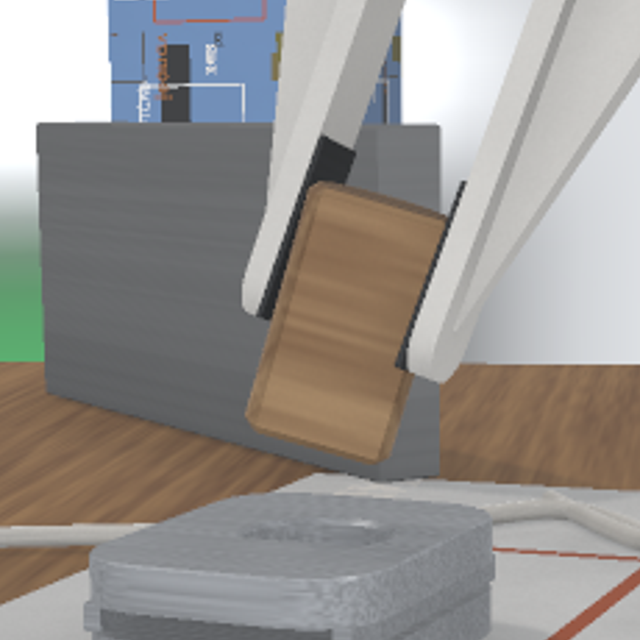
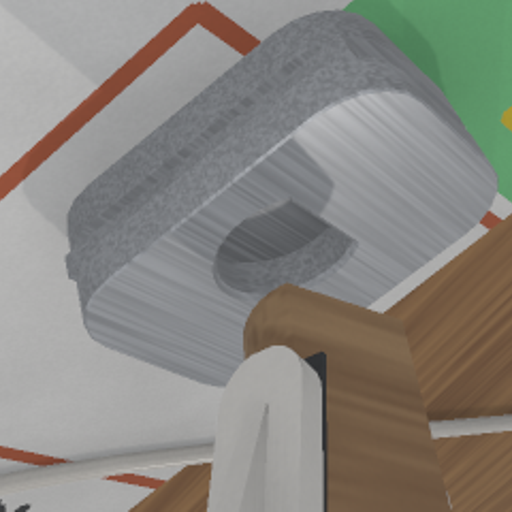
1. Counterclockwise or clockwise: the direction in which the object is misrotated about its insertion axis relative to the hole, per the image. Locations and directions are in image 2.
counterclockwise

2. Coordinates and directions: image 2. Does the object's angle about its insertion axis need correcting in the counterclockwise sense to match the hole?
No.

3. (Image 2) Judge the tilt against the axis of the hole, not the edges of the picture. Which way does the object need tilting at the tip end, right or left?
Left

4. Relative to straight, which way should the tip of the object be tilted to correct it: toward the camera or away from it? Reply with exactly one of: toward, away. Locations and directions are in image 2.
toward

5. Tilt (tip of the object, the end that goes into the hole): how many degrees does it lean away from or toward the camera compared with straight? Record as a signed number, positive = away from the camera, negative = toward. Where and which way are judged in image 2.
13°

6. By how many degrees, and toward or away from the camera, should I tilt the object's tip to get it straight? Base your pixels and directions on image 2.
13 degrees, toward the camera.
